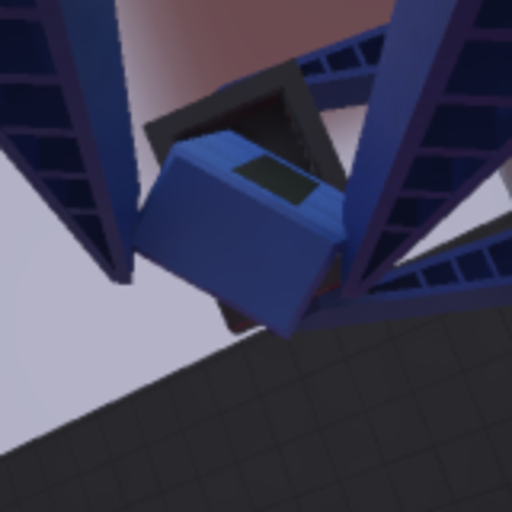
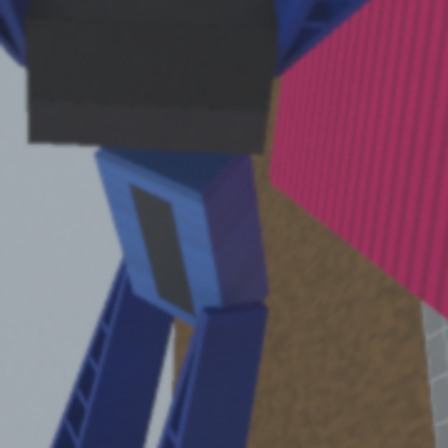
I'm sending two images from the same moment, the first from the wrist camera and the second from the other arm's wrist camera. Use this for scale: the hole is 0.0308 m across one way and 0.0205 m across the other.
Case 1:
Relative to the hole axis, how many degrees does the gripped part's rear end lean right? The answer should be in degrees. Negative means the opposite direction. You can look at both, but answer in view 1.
-6

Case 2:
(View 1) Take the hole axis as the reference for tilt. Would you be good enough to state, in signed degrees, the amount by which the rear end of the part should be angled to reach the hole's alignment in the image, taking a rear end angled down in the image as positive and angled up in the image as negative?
-15°

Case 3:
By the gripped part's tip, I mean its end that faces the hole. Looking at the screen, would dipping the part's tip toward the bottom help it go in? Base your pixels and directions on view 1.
Yes

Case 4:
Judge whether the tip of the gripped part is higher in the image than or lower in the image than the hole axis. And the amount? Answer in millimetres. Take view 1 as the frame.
lower, 4.1 mm

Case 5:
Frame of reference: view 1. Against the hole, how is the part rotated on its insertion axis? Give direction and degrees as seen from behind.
Anticlockwise 37°

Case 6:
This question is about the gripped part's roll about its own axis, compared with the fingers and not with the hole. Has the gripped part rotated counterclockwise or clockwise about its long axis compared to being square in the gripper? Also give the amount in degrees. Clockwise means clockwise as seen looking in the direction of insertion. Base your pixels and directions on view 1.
clockwise, 25 deg
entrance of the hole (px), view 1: (261, 192)
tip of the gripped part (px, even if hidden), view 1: (274, 206)
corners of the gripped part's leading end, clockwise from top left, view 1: (232, 137), (355, 206), (315, 275), (195, 207)
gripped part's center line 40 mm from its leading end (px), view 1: (238, 236)
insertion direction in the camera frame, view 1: [0.12, 0.07, 0.99]
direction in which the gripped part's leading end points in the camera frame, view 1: [0.22, -0.19, 0.96]
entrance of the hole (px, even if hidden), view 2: (146, 103)
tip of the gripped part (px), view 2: (169, 147)
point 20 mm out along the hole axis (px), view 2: (142, 191)
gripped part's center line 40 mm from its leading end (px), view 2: (196, 276)
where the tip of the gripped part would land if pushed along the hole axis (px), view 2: (172, 106)
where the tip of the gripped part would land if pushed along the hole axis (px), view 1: (275, 215)
